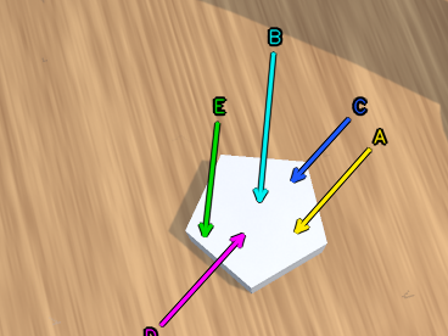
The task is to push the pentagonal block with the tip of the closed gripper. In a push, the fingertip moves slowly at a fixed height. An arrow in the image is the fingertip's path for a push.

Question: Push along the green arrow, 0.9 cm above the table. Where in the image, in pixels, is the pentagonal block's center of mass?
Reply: (258, 220)

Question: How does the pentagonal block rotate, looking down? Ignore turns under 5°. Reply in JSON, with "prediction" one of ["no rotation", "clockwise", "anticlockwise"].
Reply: {"prediction": "anticlockwise"}
